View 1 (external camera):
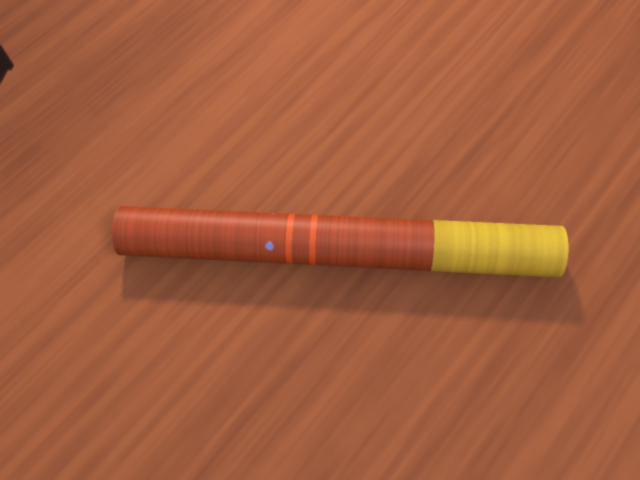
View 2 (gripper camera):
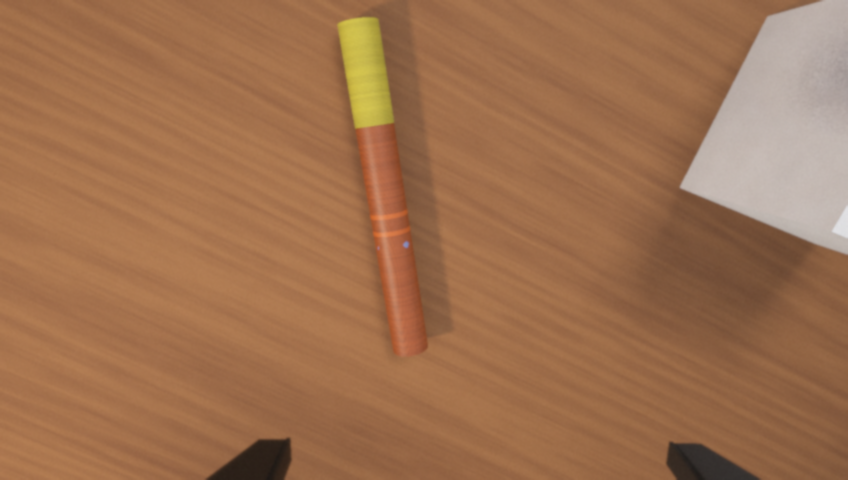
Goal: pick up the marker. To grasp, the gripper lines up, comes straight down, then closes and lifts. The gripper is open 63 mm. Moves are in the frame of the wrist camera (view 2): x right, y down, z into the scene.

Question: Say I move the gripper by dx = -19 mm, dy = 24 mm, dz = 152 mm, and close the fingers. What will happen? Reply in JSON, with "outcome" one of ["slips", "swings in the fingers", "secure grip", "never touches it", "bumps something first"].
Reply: {"outcome": "never touches it"}
